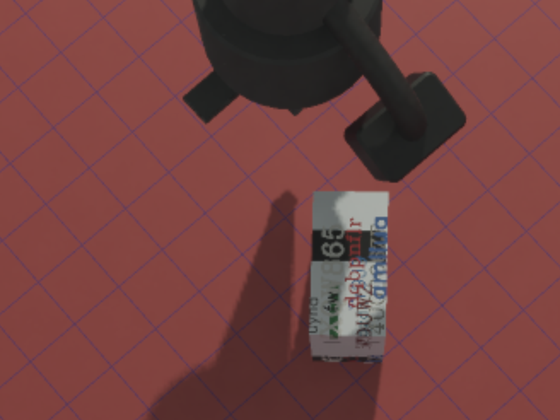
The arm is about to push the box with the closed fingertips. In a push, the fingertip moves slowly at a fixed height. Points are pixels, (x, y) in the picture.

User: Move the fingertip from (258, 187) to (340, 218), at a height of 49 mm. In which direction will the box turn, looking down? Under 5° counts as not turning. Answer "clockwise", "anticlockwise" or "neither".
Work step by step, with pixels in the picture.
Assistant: In the picture, it goes mostly right.
The center of mass is at (349, 279).
The push's line passes above the center of mass.
Pushing right, above the center of mass, turns it clockwise.
Answer: clockwise
